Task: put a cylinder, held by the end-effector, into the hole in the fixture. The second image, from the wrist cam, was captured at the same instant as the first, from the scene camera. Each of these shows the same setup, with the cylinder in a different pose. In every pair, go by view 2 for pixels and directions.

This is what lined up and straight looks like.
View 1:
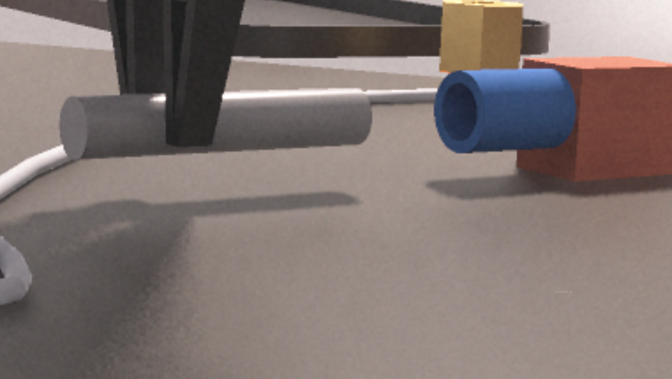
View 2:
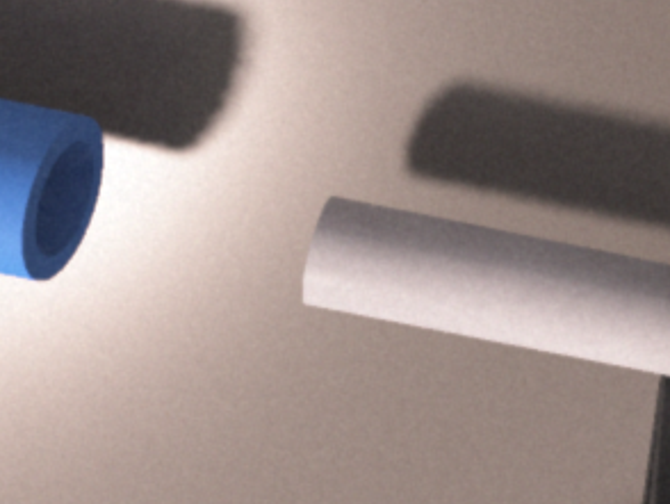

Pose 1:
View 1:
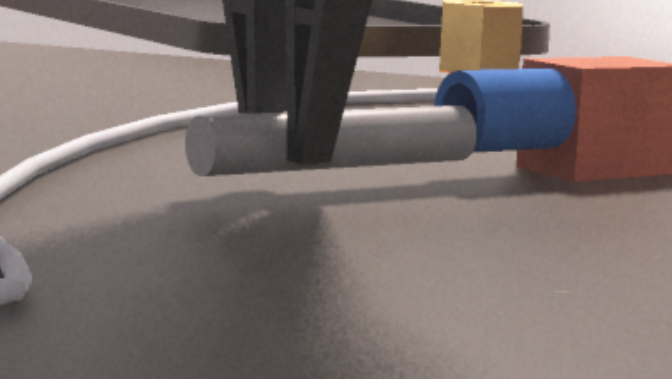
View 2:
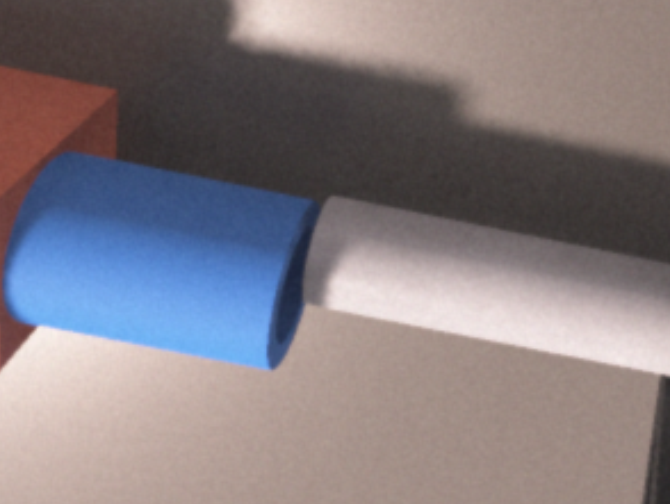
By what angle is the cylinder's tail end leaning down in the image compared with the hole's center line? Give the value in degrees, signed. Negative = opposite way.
0.0

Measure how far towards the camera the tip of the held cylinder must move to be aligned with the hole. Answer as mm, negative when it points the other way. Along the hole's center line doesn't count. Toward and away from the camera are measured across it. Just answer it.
2

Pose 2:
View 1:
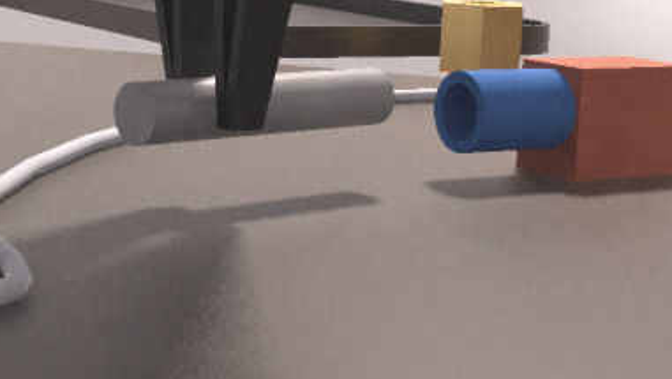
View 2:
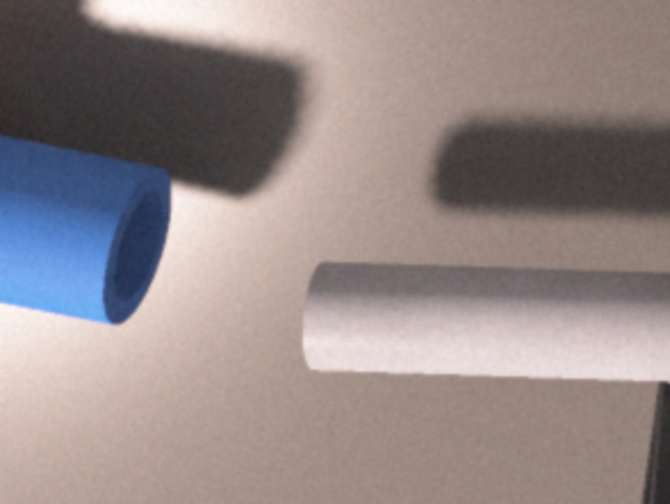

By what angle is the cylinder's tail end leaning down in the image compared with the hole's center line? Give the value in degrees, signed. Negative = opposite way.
-9.0

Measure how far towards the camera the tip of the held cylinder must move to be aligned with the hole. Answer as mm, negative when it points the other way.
-2

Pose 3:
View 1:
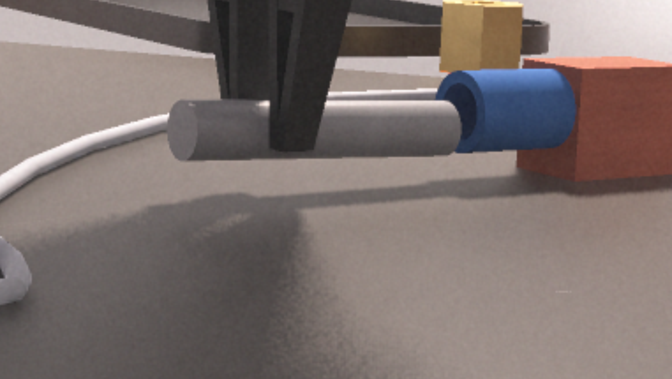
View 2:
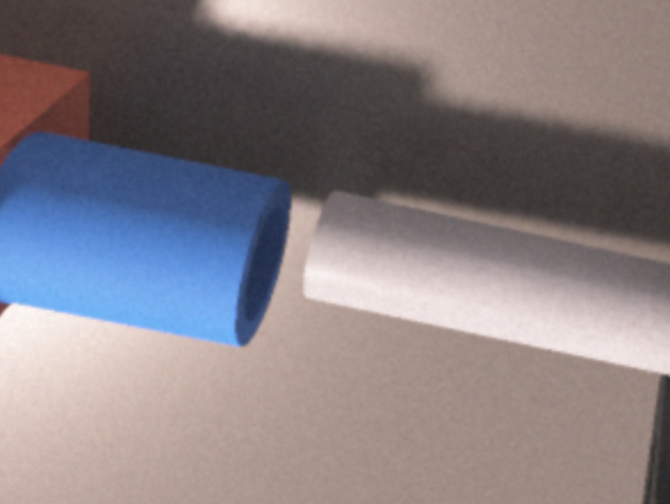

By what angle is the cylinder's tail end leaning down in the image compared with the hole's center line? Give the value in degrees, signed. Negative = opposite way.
1.0

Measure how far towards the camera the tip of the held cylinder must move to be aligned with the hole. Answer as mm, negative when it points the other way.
2

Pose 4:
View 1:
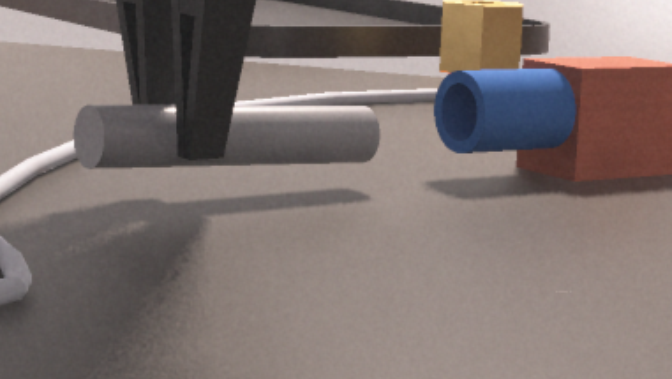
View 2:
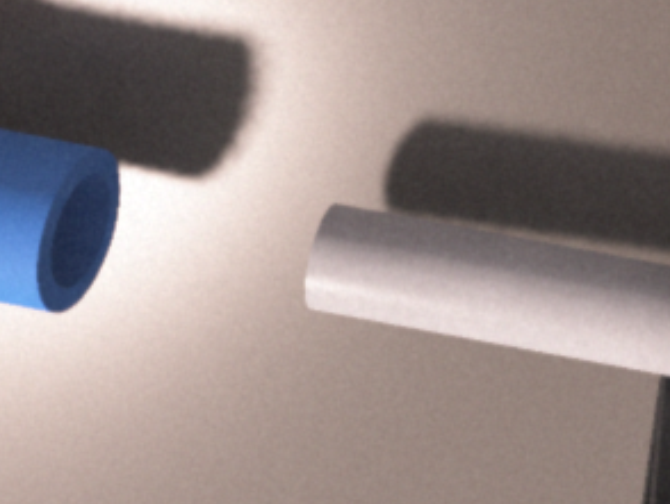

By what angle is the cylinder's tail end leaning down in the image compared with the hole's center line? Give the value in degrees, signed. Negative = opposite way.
-0.4

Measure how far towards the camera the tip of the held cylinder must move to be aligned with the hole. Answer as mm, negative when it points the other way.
3

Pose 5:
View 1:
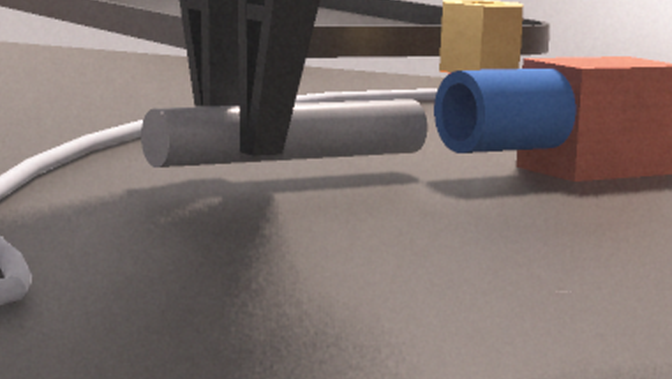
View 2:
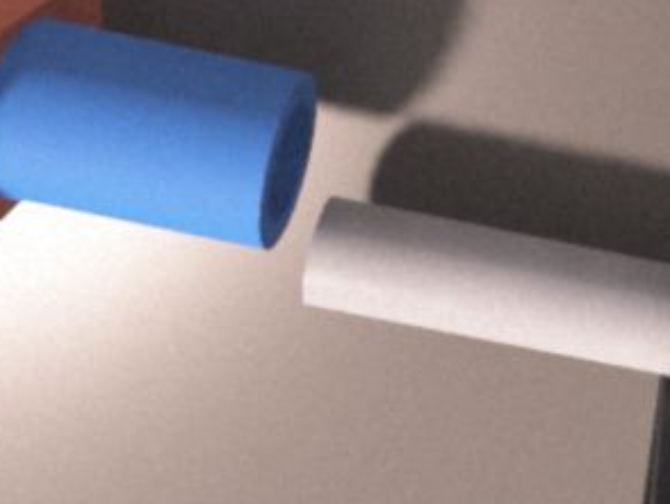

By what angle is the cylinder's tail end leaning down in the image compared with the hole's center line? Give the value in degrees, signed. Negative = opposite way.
0.0

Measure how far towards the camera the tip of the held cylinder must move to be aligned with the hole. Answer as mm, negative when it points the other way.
11
